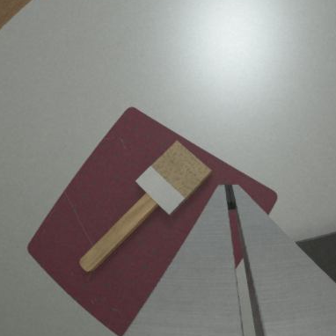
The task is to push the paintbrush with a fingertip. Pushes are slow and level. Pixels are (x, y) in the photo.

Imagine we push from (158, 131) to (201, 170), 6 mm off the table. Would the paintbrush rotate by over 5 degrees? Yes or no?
Yes
